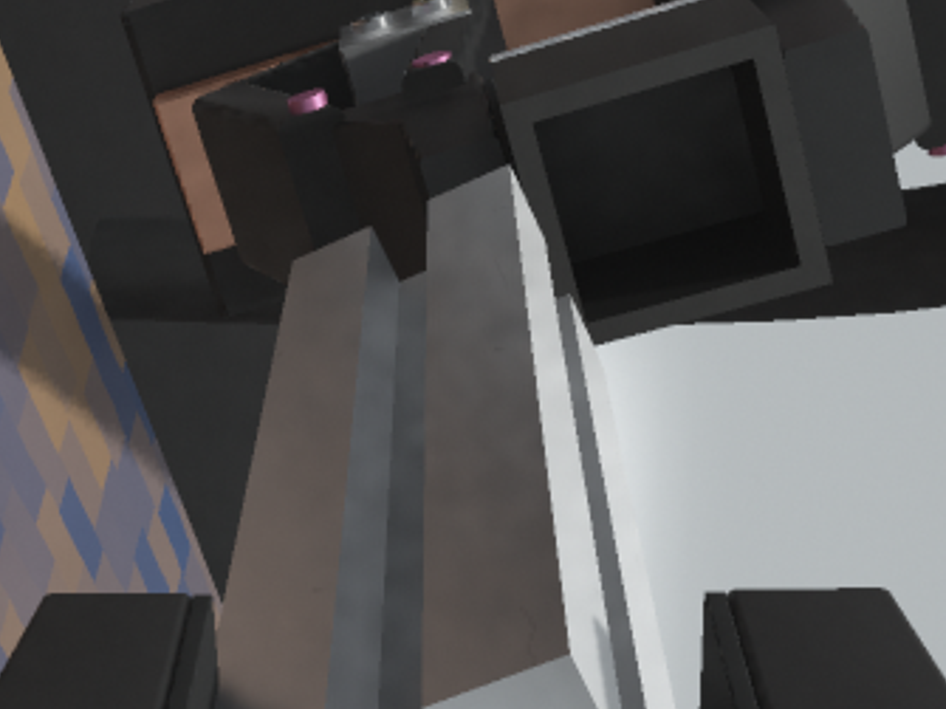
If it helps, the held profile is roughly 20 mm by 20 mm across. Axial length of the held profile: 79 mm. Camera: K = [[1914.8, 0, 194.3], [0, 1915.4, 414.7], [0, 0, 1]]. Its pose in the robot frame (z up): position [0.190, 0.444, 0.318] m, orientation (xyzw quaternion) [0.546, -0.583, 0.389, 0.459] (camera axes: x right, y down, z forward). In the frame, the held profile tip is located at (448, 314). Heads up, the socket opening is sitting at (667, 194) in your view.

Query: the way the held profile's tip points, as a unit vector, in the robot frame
[0.30, -0.94, -0.16]
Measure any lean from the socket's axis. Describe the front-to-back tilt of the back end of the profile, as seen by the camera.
Leaning away from the camera
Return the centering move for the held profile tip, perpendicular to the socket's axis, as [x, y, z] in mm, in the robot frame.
[4.9, -2.4, 20.7]
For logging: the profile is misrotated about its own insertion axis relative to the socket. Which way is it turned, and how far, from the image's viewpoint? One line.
counterclockwise 9 degrees
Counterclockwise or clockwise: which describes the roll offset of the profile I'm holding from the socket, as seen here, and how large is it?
Counterclockwise, 9°.
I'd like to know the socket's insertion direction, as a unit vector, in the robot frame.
[0.26, -0.95, -0.17]
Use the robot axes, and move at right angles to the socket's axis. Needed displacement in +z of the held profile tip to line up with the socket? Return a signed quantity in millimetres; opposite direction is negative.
21
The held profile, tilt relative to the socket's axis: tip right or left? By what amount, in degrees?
right, 1°
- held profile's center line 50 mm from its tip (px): (453, 600)
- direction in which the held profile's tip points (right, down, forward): [0.11, -0.40, 0.91]
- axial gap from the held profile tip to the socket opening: 22 mm
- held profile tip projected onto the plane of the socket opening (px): (443, 242)
